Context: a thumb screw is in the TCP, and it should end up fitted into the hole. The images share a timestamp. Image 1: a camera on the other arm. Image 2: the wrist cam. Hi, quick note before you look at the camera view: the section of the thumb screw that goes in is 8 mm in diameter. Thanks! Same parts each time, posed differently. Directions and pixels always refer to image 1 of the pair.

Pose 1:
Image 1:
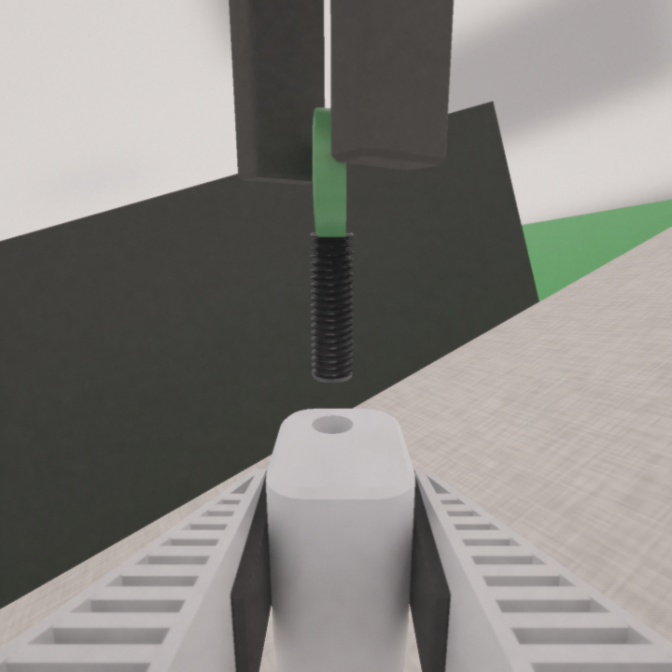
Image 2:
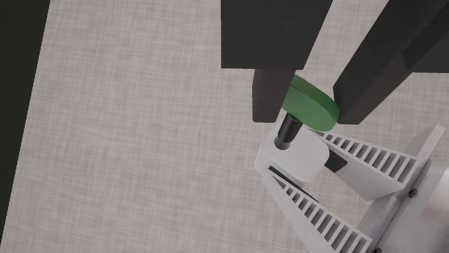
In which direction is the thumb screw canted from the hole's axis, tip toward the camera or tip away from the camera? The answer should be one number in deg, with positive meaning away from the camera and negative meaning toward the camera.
0.0
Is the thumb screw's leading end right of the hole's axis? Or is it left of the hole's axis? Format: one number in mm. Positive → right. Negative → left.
0.0
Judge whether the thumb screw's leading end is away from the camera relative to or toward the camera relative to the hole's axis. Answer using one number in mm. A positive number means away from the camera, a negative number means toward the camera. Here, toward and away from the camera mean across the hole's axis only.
0.0
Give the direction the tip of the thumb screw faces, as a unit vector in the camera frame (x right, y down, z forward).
[0.00, 0.97, 0.23]

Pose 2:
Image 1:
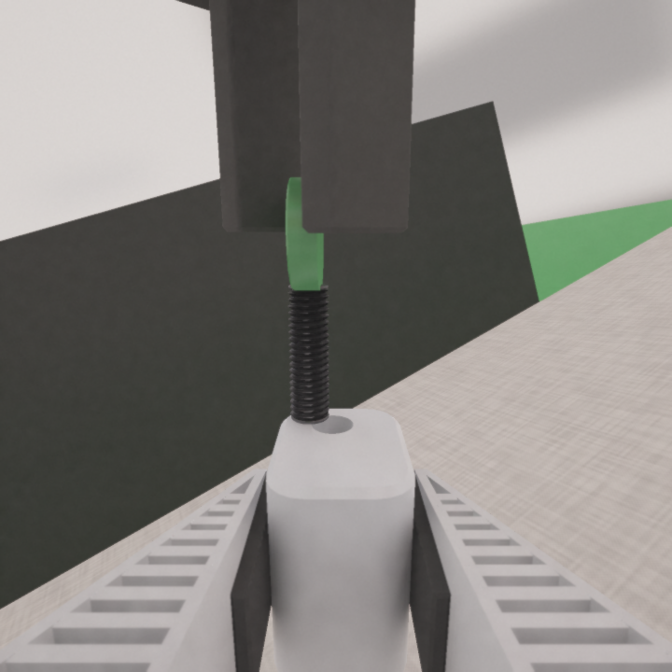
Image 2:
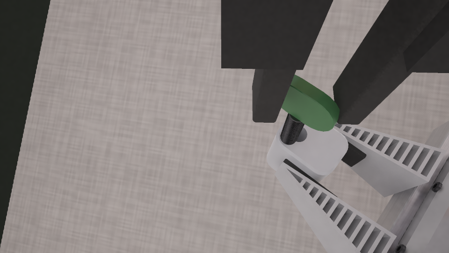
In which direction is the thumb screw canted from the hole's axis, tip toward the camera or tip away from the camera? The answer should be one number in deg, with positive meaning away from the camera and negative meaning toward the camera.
-2.4
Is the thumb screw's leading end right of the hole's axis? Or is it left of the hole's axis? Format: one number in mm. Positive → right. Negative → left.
-4.5
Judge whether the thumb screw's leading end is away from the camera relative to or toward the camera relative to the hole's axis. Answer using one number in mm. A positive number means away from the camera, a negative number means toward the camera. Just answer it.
2.8
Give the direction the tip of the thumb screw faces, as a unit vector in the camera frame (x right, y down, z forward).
[0.00, 0.98, 0.19]

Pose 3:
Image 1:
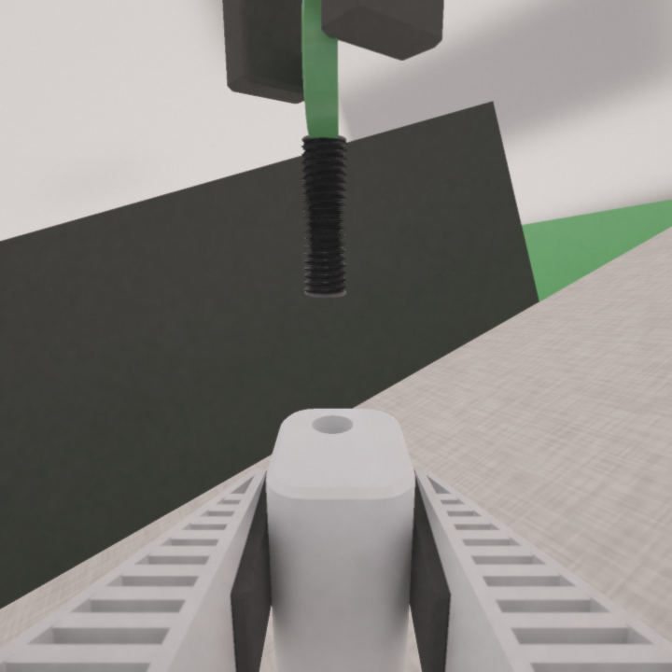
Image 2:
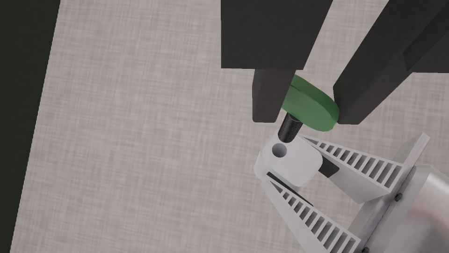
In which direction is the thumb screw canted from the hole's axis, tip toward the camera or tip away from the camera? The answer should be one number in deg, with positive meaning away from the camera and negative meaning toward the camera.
0.0
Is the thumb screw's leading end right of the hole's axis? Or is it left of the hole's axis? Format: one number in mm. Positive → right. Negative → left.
-1.2
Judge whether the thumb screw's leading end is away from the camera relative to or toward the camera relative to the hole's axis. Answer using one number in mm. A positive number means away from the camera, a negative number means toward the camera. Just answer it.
0.4
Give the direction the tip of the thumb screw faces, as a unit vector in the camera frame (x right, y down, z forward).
[0.00, 0.97, 0.23]

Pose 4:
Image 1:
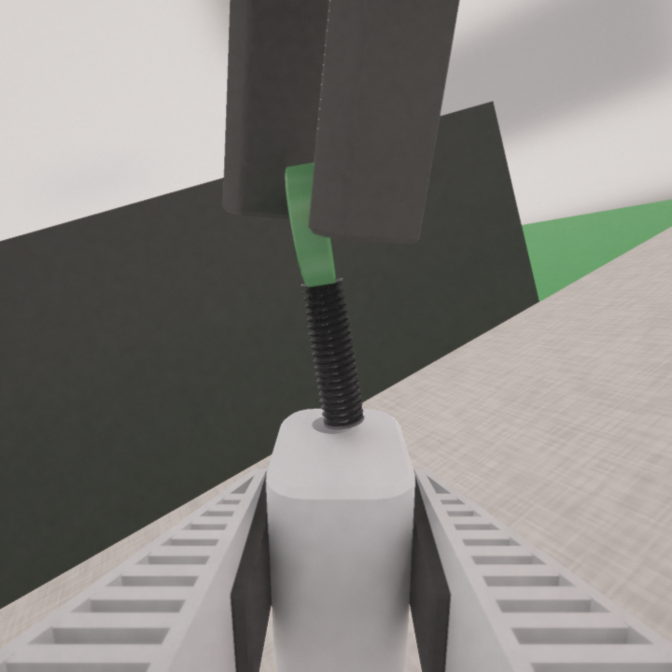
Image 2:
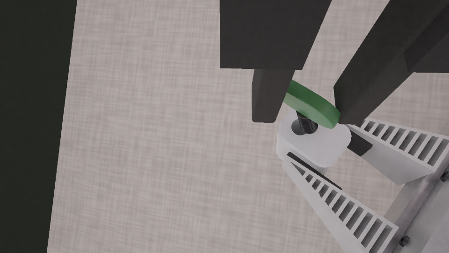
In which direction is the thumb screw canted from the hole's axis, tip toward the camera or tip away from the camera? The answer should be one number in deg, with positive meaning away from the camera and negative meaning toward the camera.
-5.3
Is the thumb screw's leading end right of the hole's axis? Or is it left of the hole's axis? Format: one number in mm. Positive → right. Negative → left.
2.3
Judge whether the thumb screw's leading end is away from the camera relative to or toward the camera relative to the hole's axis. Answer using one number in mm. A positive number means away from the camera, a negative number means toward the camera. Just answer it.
-3.5
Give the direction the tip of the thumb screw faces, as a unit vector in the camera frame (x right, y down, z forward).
[0.15, 0.98, 0.14]
